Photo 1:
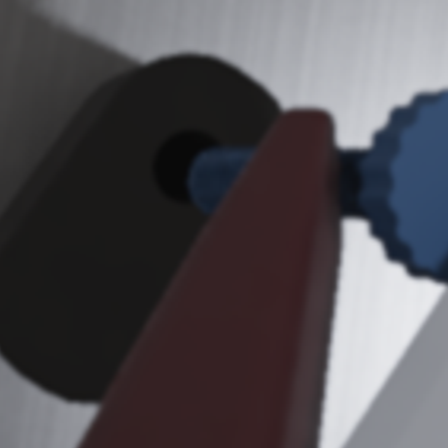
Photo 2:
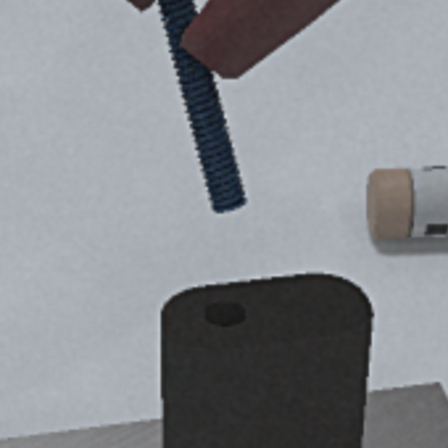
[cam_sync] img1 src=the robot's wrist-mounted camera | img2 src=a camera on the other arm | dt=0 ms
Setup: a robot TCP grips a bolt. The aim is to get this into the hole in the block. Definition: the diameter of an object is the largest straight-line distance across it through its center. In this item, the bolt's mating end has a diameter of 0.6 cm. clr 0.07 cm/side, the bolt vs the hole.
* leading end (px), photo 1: x=217, y=181
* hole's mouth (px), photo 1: x=190, y=167
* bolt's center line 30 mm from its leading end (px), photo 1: x=402, y=184
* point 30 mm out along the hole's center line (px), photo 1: x=230, y=171
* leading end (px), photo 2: x=229, y=206
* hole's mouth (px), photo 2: x=225, y=313
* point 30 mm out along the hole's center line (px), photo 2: x=227, y=150
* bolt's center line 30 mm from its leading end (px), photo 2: x=179, y=16
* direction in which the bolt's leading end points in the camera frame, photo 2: [0.26, 0.84, 0.47]
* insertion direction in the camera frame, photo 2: [0.00, 0.73, 0.69]
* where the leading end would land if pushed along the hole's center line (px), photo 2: x=228, y=310
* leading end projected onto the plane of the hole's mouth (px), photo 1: x=192, y=177
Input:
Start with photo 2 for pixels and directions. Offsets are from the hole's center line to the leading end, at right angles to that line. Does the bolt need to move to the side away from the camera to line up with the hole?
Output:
No
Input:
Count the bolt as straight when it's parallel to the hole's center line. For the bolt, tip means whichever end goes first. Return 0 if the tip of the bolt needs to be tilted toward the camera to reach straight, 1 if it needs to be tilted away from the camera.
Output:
1
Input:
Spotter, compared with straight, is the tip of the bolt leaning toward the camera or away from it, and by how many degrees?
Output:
Toward the camera, 14°
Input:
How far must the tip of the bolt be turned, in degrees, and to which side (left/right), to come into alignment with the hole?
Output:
16 degrees, left
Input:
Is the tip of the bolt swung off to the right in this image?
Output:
Yes.
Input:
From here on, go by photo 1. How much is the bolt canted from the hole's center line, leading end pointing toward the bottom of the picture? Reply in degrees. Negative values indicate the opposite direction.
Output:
0
